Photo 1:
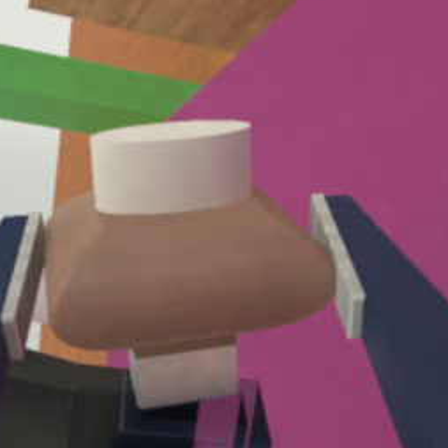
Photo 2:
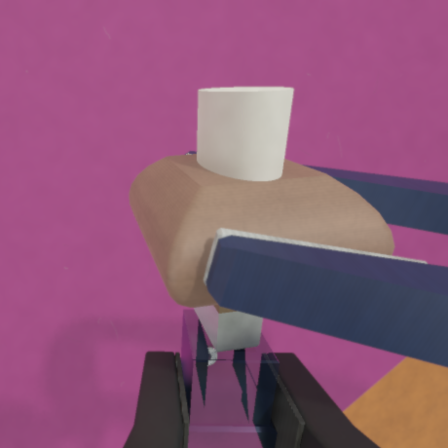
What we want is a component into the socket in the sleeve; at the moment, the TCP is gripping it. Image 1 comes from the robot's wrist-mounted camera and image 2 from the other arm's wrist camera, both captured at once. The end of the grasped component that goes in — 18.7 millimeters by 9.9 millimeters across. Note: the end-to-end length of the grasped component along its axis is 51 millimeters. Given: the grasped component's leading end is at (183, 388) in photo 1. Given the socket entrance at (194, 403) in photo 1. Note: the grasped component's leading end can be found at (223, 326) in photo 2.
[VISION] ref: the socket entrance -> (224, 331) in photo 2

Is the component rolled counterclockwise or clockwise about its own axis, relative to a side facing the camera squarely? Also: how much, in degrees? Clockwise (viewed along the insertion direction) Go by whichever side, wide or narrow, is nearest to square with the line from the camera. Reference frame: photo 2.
counterclockwise, 22.1°

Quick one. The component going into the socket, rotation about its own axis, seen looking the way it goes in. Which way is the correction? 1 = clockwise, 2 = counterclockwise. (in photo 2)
1

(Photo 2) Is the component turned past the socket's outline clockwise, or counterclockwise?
counterclockwise

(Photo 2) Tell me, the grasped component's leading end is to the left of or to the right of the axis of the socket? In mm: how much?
left, 0.5 mm

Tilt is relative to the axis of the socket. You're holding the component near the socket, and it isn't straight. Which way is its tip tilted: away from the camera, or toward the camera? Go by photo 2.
away

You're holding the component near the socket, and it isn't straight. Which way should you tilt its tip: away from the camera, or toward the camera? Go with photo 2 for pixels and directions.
toward

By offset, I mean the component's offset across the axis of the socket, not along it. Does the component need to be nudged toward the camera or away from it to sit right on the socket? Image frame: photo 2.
Away from it

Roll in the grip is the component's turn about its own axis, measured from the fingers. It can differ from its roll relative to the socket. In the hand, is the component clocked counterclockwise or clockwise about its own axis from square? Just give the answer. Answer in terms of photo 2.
counterclockwise

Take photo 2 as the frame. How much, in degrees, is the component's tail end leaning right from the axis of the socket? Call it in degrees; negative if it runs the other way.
-0.9
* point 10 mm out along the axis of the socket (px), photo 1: (200, 358)
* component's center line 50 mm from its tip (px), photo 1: (171, 134)
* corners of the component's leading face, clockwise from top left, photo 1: (133, 381), (221, 368), (234, 394), (141, 409)
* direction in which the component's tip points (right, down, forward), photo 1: [0.04, 0.96, 0.28]
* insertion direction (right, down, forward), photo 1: [-0.11, 0.94, 0.32]
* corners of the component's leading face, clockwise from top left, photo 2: (194, 309), (228, 305), (256, 346), (216, 352)
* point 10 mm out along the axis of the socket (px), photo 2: (228, 294)
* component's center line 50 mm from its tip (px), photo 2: (240, 93)
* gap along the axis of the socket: 2.5 mm
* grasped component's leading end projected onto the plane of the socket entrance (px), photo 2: (222, 335)
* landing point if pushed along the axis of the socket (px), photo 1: (181, 399)
